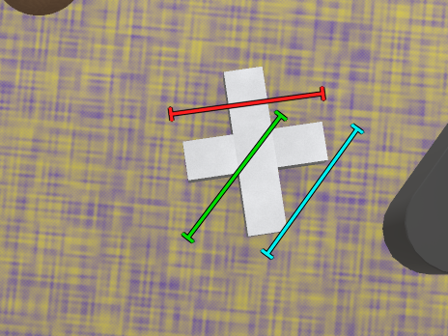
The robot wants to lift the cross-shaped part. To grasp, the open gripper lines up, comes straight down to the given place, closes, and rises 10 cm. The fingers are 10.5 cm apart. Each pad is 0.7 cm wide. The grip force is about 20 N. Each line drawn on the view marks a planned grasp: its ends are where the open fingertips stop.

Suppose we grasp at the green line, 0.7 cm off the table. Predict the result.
It's held firmly, and lifts cleanly.
